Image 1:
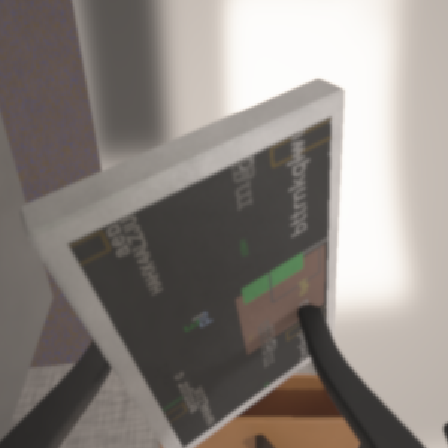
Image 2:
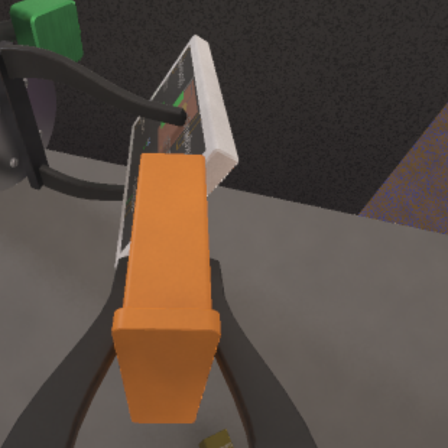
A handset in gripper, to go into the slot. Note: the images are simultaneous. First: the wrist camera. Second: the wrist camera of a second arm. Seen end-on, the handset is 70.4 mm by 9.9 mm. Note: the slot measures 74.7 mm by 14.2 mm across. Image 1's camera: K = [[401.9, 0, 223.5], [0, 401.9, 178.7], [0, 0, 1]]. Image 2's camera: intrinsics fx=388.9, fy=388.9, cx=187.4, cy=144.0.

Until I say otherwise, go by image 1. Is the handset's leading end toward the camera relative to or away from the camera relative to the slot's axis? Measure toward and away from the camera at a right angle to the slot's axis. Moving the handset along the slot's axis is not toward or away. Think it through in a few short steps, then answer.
Image 1: tip at (253,387), slot at (262,396)
Image 2: tip at (170,221), slot at (170,232)
Let g be the gap along the axis, d the offset away from image 1's camera, and s the offset to the right in image 1
s ≈ -3.8 mm
In image 1 it looks 2.2 mm out along the axis: 0.44 g + 0.9 d + 0.02 s = 2.2
In image 2 it looks 3.8 mm out along the axis: 0.84 g + 0.12 d + 0.53 s = 3.8
Solving: g = 7.1 mm, d = -0.9 mm
Answer: Toward

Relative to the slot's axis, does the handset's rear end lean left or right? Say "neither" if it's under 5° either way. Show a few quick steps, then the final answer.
Tip at (253,387)
50 mm back along its center line: (235,307)
If it were straight, that would be at (264,300)
The difference has a component of 26.6 px left
At about 3.48 px/mm, that's 26.6 / 3.48 = 7.6 mm
Its rear end leans asin(7.6 / 50) = 9° that way, so its tip points right
Answer: Left

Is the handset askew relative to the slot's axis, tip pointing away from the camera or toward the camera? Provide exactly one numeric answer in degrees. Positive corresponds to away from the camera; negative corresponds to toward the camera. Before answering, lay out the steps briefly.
Tip at (253,387)
50 mm back along its center line: (235,307)
If it were straight, that would be at (264,300)
The difference has a component of 11.1 px toward the camera
At about 2.88 px/mm, that's 11.1 / 2.88 = 3.9 mm
Its rear end leans asin(3.9 / 50) = 4° that way, so its tip points away from the camera
Answer: +4

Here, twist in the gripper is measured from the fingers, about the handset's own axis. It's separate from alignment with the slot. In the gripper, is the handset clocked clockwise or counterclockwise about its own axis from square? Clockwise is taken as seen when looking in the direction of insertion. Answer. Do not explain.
Counterclockwise

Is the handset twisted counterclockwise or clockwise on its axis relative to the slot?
Counterclockwise

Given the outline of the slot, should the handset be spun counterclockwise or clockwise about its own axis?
Clockwise

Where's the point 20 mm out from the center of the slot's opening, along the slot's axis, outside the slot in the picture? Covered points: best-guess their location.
(266,368)

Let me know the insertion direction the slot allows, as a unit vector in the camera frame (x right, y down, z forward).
[-0.02, 0.81, 0.59]

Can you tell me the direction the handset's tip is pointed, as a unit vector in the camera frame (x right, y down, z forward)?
[0.14, 0.77, 0.62]

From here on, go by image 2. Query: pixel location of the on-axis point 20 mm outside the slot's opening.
(172,187)

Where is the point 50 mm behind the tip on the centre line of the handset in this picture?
(169,143)

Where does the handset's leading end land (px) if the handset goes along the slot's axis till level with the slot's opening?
(170,238)

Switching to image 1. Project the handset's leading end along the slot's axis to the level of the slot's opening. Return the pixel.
(251,396)

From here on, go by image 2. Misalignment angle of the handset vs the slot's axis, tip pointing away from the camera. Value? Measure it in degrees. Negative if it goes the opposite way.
-10

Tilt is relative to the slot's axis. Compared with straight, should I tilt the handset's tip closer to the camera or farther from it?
Farther from the camera.
